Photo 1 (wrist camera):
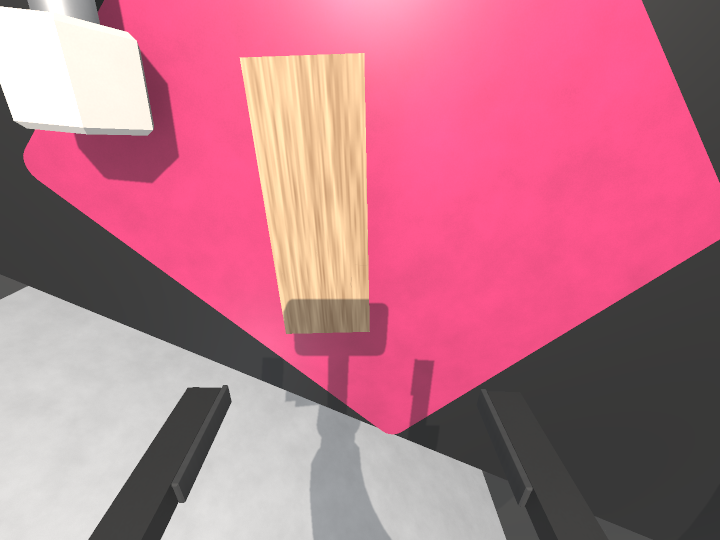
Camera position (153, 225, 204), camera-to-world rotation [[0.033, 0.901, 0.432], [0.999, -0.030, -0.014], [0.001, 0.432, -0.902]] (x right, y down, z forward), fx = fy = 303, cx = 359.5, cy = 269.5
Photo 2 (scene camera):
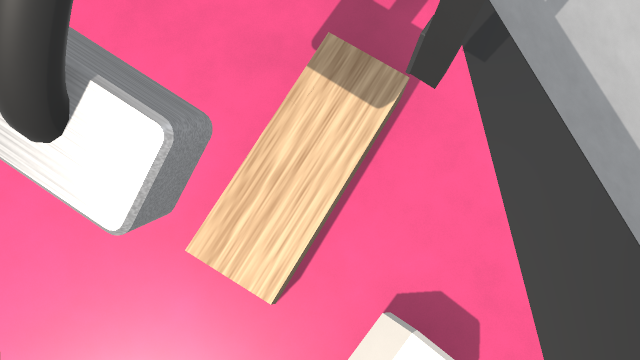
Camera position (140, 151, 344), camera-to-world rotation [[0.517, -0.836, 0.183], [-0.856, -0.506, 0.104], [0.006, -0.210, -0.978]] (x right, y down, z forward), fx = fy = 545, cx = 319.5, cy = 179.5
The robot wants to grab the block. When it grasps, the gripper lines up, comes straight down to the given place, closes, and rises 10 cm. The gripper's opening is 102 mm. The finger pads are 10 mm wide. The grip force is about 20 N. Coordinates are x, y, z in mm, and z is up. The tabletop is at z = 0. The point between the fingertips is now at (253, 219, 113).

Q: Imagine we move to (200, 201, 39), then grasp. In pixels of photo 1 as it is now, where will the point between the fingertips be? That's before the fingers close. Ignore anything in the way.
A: (319, 220)

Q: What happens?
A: The fingers miss it, and close on air.

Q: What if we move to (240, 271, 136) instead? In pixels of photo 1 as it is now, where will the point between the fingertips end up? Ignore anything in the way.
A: (510, 417)

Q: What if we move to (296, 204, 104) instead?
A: (328, 442)

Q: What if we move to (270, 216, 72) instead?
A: (350, 357)

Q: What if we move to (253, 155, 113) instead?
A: (199, 398)

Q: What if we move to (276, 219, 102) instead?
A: (357, 410)

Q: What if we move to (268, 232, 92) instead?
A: (382, 382)

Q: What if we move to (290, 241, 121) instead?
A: (406, 468)

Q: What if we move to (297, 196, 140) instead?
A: (299, 530)
